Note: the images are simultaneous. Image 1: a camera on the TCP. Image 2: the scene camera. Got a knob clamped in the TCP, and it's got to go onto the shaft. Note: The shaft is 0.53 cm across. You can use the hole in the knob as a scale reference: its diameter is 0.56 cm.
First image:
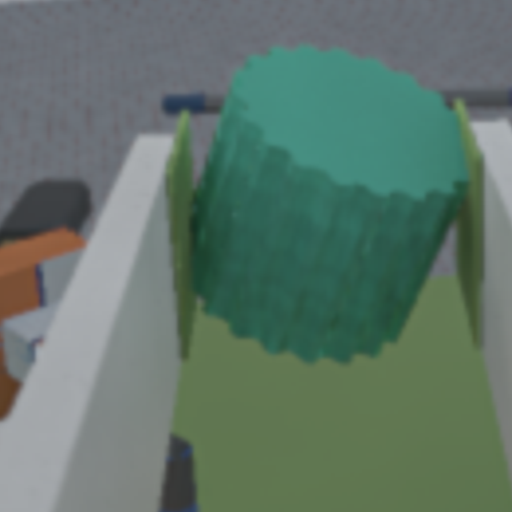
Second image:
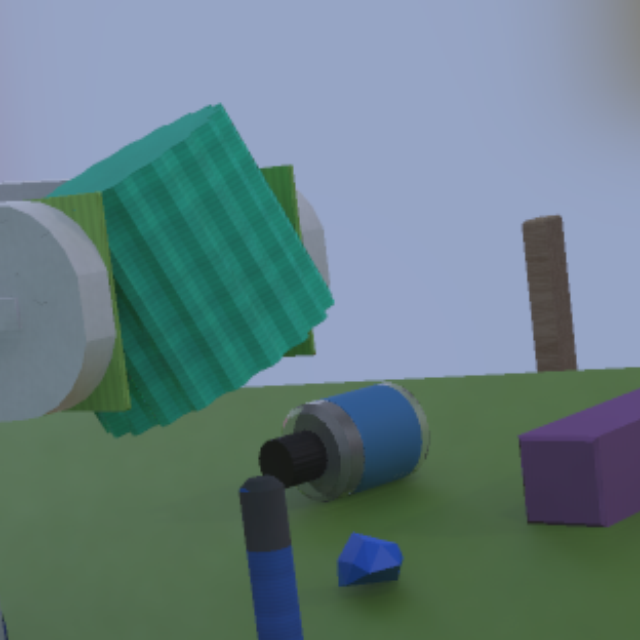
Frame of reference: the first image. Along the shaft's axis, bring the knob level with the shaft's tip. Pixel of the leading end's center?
(299, 401)

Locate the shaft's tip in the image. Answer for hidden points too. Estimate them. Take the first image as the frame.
(169, 440)

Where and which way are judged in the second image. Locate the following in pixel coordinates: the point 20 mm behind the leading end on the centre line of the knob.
(120, 199)

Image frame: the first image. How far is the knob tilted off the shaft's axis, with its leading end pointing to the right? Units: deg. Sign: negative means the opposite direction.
-19

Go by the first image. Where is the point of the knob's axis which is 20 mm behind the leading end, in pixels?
(349, 139)

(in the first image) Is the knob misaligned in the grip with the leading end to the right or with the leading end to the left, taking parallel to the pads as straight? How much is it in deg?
Left, 20°

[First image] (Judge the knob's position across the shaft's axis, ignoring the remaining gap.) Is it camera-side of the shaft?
No.

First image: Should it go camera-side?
Yes.

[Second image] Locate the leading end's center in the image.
(219, 362)

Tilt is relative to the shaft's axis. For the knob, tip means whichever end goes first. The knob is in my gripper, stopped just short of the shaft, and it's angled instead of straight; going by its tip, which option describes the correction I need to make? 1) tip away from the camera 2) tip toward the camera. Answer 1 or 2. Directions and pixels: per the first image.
2

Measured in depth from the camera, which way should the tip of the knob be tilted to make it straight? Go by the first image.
Toward the camera

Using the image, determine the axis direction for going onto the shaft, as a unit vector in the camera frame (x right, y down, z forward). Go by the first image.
[0.06, 0.95, 0.30]

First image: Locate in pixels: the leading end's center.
(293, 280)

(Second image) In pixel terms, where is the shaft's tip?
(260, 478)

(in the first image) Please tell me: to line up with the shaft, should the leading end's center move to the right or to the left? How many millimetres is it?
Left, 16 mm

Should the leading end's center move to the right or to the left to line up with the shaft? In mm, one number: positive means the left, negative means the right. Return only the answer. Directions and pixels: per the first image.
16

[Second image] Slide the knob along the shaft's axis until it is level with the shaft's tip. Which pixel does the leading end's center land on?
(238, 510)

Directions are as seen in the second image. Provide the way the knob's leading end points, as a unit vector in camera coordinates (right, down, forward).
[0.50, 0.83, 0.26]

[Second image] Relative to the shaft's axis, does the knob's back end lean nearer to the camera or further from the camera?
Nearer

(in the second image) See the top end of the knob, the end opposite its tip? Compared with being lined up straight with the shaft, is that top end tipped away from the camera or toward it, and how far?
Toward the camera, 8 degrees.
